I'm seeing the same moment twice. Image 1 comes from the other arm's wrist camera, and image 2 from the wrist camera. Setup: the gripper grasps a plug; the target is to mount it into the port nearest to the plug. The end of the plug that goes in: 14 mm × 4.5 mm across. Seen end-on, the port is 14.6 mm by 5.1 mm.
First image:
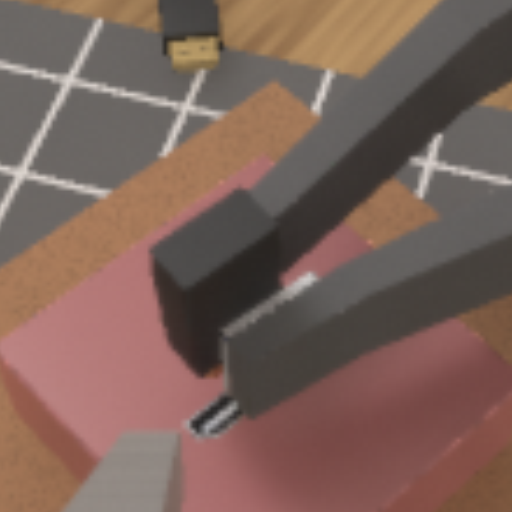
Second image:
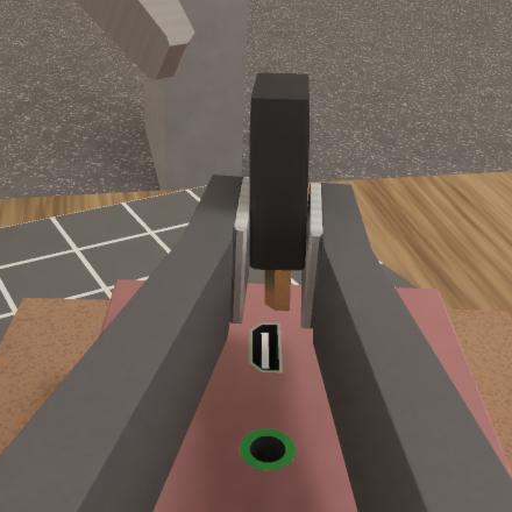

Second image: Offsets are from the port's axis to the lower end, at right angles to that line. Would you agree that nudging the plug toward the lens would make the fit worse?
Yes
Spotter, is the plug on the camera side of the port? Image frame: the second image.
Yes
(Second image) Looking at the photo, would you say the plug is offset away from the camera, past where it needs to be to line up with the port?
No
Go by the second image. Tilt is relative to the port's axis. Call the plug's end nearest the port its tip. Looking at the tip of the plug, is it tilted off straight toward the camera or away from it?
Toward
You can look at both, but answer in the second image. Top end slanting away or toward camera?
away
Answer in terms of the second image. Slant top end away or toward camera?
toward
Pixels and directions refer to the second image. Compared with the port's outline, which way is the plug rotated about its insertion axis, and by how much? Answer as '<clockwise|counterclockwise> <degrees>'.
clockwise 4
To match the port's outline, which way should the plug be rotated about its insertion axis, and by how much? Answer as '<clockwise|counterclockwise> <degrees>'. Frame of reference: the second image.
counterclockwise 4
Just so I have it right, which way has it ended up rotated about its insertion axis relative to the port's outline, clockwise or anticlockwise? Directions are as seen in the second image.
Clockwise
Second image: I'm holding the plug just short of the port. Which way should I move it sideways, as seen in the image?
Left.
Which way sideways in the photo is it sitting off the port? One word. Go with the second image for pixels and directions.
right
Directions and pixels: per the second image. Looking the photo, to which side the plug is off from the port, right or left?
Right
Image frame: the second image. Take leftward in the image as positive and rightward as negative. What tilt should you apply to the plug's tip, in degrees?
2°
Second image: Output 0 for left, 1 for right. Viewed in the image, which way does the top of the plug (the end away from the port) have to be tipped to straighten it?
1
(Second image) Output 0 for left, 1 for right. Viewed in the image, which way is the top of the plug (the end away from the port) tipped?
0
